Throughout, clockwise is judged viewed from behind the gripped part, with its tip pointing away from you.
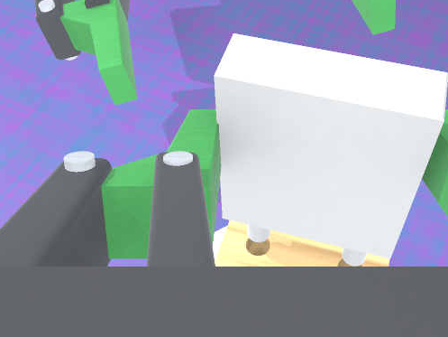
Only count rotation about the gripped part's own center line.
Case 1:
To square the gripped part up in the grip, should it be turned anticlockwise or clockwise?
anticlockwise
